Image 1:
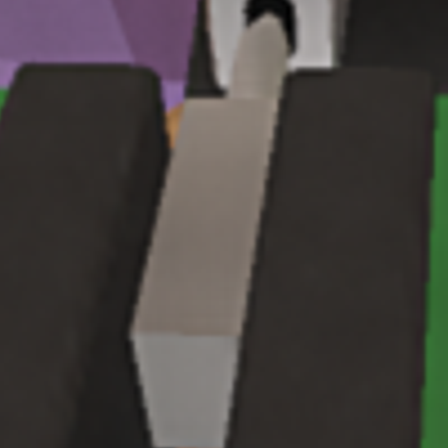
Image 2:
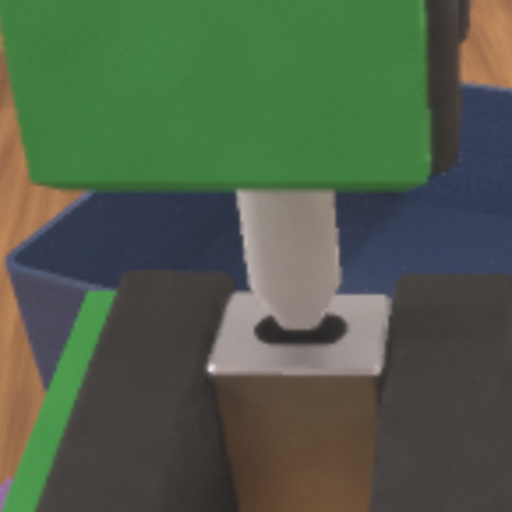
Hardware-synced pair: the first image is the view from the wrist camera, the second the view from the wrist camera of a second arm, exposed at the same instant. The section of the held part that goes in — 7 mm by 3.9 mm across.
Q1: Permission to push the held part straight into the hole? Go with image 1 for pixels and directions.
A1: Yes. It's lined up and straight, so guide it straight in.
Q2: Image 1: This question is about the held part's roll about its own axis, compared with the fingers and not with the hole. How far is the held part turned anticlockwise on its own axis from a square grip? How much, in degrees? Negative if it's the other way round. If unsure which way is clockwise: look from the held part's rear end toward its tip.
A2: 0
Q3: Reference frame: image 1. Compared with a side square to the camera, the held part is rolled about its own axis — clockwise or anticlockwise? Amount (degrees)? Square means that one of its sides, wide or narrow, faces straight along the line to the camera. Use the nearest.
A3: anticlockwise, 12°
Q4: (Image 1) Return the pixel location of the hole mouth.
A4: (270, 26)
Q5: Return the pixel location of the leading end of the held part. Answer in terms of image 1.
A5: (269, 31)
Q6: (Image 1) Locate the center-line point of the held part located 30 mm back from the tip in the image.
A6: (221, 302)
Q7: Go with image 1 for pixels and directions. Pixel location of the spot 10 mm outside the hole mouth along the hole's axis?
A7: (256, 105)
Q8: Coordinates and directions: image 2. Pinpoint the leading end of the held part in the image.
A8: (300, 322)
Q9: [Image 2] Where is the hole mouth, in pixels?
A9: (300, 329)
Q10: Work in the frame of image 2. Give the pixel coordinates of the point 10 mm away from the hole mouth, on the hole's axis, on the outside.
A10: (288, 220)
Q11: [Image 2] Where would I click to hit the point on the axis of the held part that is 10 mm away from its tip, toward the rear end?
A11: (287, 213)
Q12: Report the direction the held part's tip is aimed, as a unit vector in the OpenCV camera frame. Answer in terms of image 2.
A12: [0.00, 0.86, 0.51]
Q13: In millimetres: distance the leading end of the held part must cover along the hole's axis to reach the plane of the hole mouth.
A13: 0.7 mm
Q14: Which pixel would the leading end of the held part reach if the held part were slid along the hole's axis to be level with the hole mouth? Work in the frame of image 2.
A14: (300, 329)
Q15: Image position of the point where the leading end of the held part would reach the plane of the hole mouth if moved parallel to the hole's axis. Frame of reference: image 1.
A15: (270, 26)
